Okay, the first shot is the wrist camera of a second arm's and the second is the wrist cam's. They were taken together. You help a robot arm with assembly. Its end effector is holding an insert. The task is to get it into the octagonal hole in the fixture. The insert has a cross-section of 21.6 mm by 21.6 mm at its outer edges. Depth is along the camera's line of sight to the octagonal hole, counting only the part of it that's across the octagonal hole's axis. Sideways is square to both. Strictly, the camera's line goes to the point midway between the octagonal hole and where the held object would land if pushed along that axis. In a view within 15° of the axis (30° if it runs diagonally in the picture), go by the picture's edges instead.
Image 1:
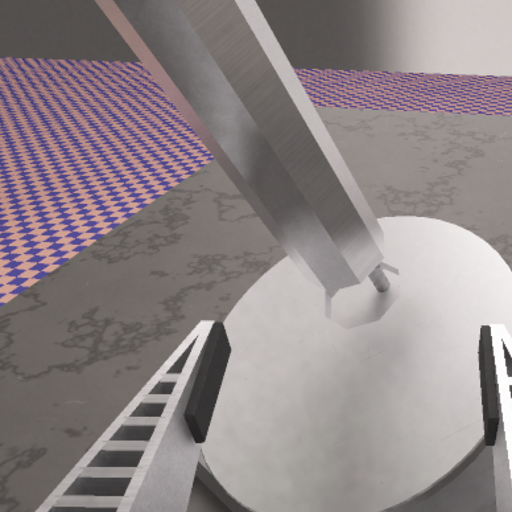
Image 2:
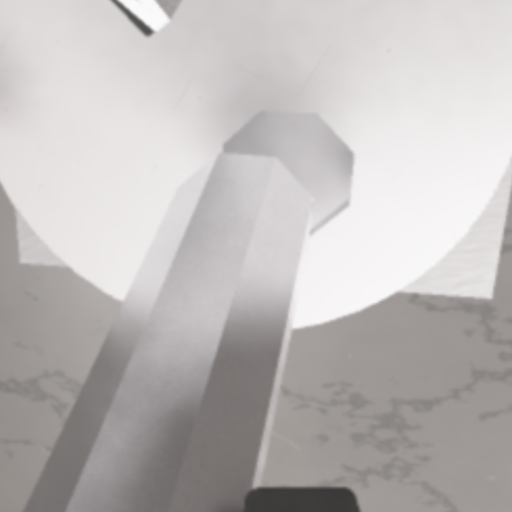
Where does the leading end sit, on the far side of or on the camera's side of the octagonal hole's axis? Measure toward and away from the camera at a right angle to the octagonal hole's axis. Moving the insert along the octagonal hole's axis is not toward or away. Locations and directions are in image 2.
Far side
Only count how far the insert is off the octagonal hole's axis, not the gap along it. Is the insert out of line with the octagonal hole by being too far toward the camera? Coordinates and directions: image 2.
No
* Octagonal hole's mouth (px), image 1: [361, 293]
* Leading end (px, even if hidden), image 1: [347, 259]
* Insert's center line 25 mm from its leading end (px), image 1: [302, 189]
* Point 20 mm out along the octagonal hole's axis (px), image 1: [331, 247]
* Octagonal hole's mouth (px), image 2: [284, 176]
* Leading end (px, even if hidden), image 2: [243, 215]
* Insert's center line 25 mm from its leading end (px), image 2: [220, 285]
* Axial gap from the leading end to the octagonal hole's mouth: 17.7 mm
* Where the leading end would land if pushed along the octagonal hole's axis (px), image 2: [257, 174]
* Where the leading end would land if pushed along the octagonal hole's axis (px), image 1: [373, 299]
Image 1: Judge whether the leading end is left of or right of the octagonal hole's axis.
Right
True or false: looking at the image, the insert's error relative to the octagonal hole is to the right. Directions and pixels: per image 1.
True
